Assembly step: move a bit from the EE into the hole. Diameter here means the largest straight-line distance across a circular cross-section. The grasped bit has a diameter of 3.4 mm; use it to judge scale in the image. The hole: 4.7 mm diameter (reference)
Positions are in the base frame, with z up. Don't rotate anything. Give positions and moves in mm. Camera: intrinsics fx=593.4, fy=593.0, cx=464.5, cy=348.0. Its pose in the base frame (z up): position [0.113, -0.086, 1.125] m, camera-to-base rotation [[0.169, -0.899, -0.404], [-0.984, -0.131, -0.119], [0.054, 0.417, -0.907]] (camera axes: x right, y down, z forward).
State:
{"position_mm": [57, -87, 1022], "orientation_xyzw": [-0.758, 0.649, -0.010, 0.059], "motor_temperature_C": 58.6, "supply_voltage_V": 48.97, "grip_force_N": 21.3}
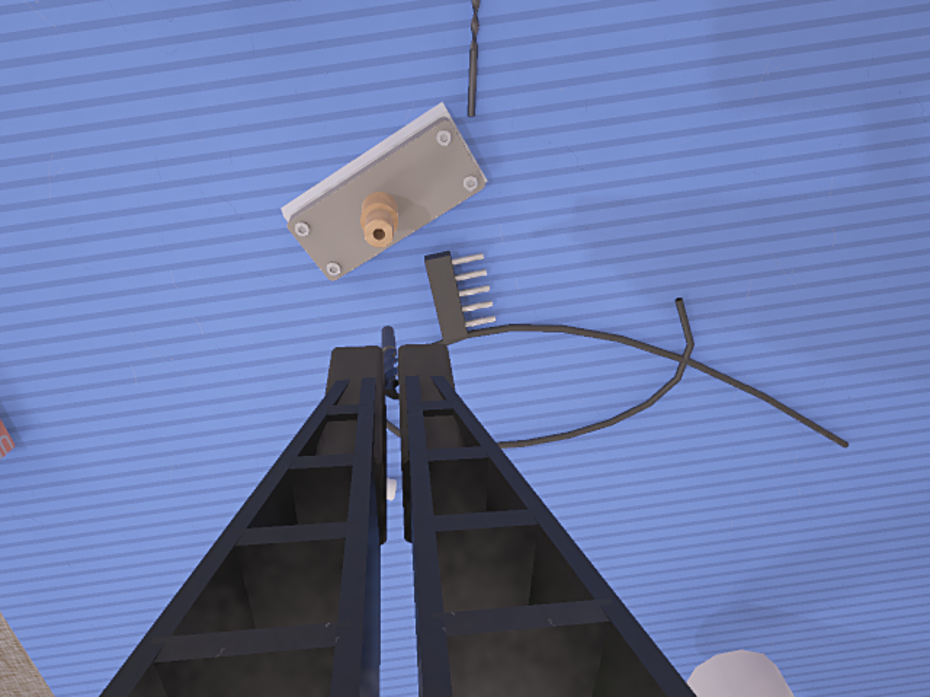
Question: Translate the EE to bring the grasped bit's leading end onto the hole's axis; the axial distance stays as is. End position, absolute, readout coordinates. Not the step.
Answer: [55, -84, 1022]

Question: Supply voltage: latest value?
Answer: 48.97 V

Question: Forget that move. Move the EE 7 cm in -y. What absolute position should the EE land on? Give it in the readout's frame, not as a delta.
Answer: [57, -157, 1022]
